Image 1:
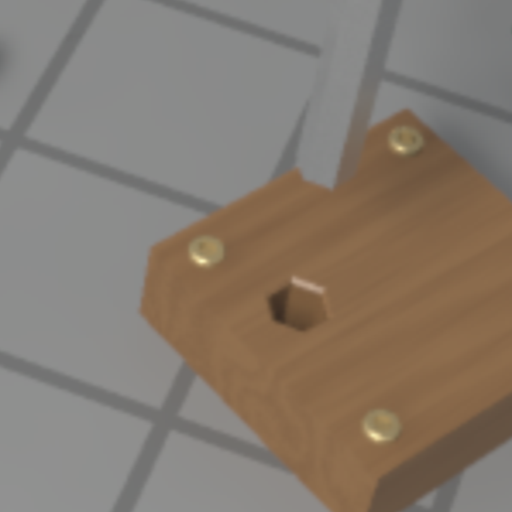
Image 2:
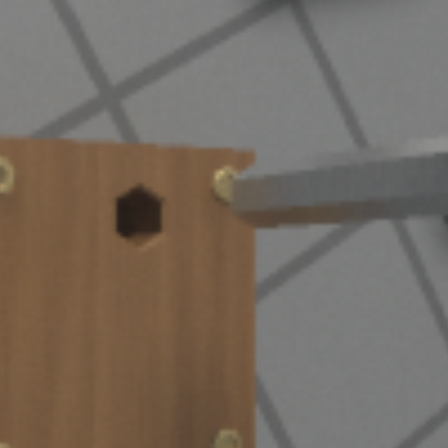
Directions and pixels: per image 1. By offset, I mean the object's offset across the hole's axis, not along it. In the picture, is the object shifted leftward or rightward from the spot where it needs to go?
It's shifted leftward.
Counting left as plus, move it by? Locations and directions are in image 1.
-1.0 mm
